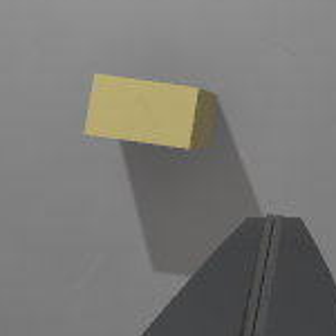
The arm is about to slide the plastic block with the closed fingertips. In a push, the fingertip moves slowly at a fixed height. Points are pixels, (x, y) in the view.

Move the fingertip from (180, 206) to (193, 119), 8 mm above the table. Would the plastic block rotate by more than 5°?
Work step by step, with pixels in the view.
In the view, it goes mostly up.
The center of mass is at (155, 112). Projected to the push's height, it's at (162, 113).
The push's line passes right of the center of mass.
Pushing up, right of the center of mass, turns it counterclockwise.
Answer: Yes
